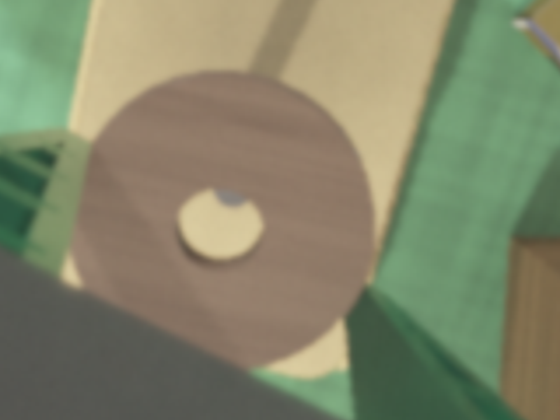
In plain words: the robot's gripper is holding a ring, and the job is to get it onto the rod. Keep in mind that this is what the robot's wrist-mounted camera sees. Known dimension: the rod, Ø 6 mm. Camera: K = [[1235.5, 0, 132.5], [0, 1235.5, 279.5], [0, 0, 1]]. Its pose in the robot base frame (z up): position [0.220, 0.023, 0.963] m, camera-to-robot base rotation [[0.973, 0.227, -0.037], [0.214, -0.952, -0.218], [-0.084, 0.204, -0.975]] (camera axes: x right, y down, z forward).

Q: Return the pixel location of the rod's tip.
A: (232, 188)
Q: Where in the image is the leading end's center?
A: (221, 218)
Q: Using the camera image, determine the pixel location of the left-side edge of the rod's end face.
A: (212, 185)
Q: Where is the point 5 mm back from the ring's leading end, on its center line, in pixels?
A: (219, 228)
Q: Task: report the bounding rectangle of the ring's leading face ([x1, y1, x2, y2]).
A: [73, 69, 371, 354]
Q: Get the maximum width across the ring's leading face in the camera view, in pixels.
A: 299
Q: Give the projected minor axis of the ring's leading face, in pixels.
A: 284
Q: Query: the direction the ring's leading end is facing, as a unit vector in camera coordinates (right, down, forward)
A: [0.11, -0.34, 0.93]
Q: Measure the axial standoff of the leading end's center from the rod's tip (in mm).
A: 8
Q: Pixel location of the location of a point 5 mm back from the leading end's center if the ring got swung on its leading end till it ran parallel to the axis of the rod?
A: (219, 228)
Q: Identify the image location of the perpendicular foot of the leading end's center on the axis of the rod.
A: (230, 203)
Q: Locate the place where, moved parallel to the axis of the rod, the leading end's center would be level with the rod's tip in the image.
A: (223, 203)
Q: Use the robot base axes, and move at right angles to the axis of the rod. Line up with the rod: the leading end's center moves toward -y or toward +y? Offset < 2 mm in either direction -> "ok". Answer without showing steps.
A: +y
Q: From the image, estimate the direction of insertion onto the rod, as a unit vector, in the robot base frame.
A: [0.00, 0.14, -0.99]
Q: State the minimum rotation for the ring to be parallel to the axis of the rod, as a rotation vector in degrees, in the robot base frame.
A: [0, 0, 0]
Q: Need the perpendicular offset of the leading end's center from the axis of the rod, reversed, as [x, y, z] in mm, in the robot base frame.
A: [0.8, 2.4, 0.4]
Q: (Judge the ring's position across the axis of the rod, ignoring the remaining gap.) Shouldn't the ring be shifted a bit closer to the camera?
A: Yes
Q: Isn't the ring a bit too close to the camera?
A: No
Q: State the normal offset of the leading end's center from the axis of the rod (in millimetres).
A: 3
